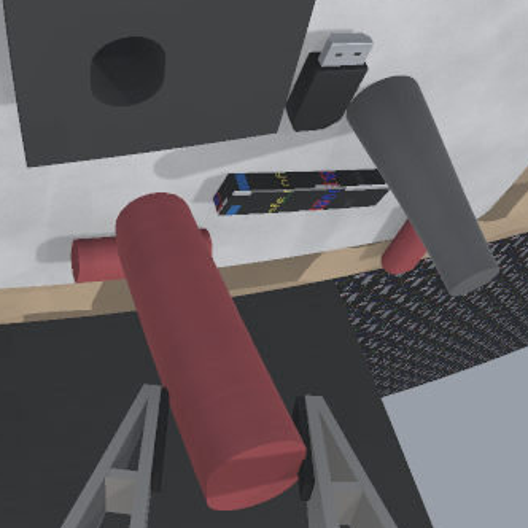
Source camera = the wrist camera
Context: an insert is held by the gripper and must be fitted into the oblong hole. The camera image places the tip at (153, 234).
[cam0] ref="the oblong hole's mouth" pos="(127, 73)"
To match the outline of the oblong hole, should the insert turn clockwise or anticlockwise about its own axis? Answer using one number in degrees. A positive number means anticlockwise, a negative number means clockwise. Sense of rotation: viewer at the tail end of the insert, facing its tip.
-1

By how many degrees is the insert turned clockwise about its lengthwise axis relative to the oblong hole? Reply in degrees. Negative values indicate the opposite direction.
-1

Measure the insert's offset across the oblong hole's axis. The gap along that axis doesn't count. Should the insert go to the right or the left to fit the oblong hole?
It should go to the right.

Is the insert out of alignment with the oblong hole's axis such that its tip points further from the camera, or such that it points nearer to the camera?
Further

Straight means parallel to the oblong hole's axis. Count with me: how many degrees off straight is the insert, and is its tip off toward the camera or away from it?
17 degrees, away from the camera.
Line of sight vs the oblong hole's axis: 49°
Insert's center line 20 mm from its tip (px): (187, 318)
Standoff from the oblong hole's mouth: 39.4 mm
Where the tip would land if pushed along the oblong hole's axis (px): (114, 70)

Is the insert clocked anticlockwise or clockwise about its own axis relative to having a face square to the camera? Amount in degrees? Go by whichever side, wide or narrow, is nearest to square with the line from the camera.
12° clockwise

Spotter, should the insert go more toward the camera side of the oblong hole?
No

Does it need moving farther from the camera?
Yes.

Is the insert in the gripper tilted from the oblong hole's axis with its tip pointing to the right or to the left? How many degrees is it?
5° left

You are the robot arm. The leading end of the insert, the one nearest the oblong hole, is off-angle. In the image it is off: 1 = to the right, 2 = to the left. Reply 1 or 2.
2
